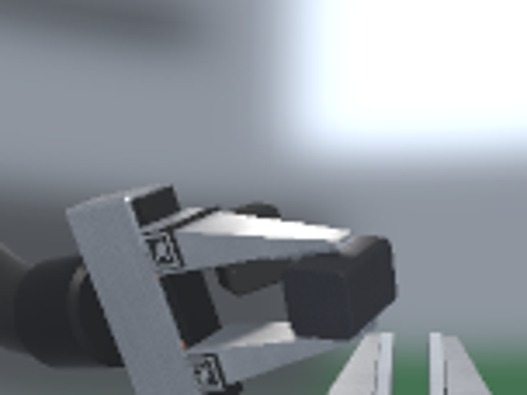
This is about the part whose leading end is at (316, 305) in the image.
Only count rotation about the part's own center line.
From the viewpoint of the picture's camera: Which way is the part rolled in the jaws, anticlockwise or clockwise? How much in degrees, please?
Clockwise, 10°
